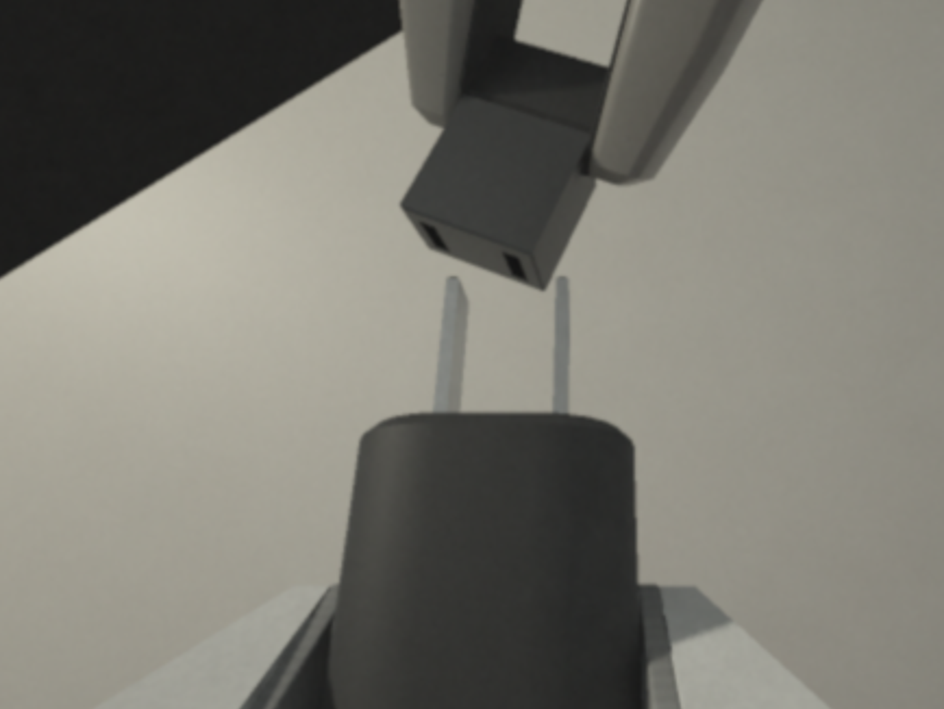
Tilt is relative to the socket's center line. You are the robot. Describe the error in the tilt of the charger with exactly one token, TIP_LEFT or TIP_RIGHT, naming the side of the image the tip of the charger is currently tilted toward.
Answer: TIP_LEFT
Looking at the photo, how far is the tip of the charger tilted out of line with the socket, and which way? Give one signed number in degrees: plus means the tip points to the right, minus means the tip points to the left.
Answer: -20.0°
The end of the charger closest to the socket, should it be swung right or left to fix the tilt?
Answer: It should be swung right.
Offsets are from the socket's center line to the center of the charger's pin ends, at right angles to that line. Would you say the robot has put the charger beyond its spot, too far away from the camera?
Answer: No
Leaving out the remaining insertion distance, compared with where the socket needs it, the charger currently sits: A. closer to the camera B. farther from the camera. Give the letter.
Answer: A
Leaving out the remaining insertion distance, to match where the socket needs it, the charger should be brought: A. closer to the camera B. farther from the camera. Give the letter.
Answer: B
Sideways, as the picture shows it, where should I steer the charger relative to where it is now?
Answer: Further left
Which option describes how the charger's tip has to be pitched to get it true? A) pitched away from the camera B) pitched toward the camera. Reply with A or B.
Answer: B
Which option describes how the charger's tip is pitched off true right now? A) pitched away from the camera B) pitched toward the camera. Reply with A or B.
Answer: A
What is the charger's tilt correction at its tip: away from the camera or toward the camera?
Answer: The tip needs 13.3° toward the camera.
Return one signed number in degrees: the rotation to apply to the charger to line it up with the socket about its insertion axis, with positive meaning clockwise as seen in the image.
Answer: -3.3
